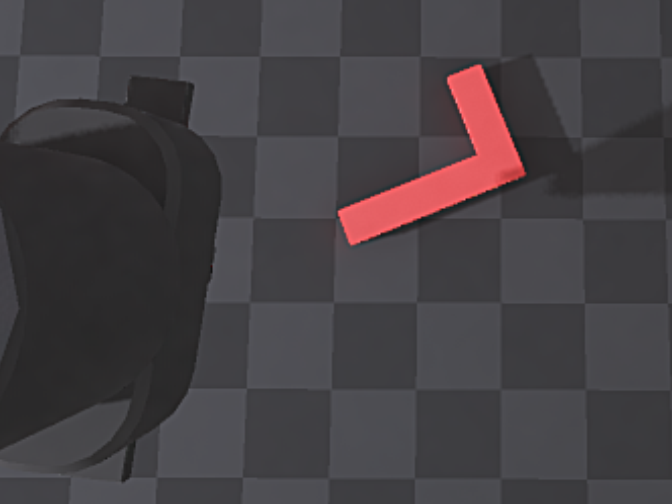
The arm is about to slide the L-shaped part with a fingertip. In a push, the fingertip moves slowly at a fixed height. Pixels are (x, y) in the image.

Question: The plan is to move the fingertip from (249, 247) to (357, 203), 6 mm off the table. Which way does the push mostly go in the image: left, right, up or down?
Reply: right

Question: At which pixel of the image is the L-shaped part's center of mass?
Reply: (447, 167)

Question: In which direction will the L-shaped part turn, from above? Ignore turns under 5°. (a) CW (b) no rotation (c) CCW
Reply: b
